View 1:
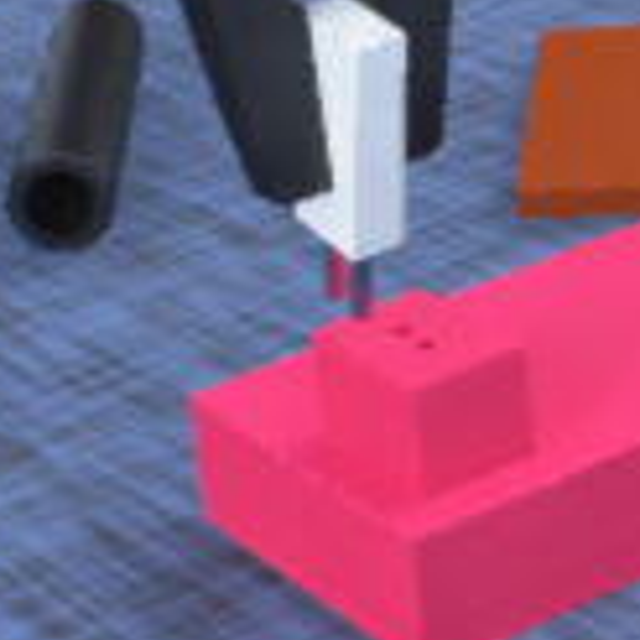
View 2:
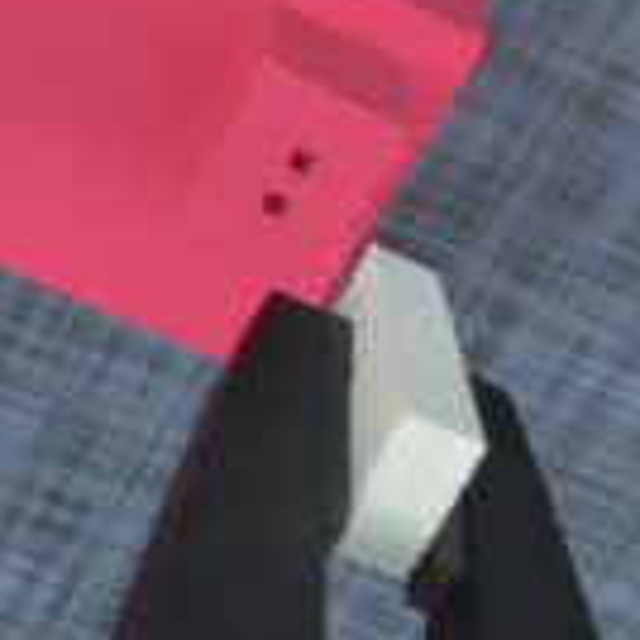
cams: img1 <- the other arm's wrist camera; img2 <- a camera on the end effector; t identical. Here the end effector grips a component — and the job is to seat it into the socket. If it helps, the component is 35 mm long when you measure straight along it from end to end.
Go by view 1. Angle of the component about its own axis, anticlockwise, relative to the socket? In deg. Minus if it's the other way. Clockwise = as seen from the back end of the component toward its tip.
0
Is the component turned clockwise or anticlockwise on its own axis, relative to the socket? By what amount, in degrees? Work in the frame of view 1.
0 degrees
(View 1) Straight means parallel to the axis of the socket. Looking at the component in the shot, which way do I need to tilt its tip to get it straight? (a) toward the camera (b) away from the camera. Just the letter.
a
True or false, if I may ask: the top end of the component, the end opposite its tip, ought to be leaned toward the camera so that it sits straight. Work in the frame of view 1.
False
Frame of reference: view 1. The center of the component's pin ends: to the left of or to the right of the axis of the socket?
left
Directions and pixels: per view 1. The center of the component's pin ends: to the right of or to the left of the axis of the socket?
left
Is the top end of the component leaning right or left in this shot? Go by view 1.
Right.
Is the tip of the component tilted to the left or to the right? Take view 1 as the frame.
The tip is tilted to the left.
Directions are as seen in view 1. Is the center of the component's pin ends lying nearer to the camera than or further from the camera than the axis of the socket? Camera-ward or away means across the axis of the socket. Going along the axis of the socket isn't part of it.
nearer
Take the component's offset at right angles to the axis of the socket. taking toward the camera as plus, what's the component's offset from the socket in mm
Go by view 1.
+3.8 mm
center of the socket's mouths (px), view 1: (416, 334)
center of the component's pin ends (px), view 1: (348, 308)
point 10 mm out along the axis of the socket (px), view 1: (407, 252)
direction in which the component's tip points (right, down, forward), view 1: [0.02, 0.86, 0.50]
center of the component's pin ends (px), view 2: (363, 262)
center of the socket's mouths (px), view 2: (287, 185)
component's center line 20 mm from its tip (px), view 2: (384, 380)
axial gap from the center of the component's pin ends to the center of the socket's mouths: 5.9 mm
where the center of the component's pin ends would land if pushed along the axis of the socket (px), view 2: (362, 224)
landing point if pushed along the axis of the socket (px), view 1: (353, 356)
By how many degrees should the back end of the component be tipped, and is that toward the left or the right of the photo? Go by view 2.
4°, toward the left.
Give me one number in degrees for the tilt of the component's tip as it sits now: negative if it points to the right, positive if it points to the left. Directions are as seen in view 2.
+4°
